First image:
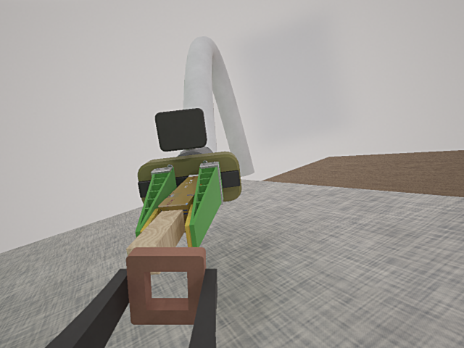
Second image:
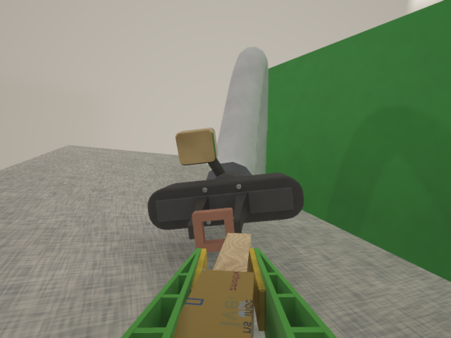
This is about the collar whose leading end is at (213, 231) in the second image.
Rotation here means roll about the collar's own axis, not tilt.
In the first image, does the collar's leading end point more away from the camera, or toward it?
away
